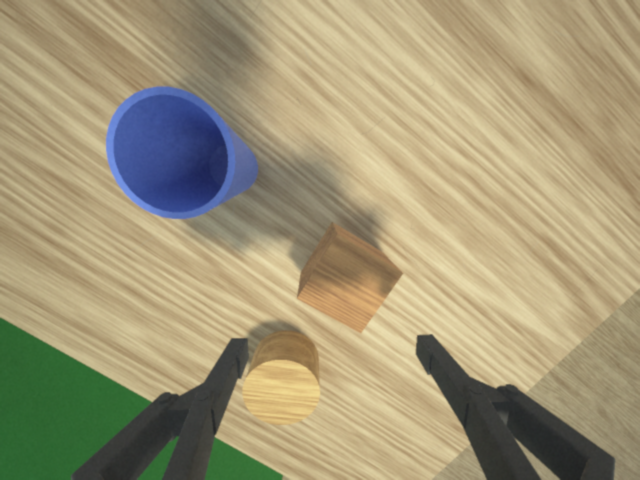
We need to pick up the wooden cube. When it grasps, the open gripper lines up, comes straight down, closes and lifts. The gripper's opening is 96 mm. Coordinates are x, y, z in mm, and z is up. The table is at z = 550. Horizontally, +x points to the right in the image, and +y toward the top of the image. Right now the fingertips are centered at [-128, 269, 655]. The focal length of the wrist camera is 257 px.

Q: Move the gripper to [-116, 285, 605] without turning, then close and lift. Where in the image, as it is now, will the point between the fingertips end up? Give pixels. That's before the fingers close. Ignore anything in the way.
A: [343, 285]

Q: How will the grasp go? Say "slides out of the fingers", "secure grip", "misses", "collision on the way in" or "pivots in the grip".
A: secure grip
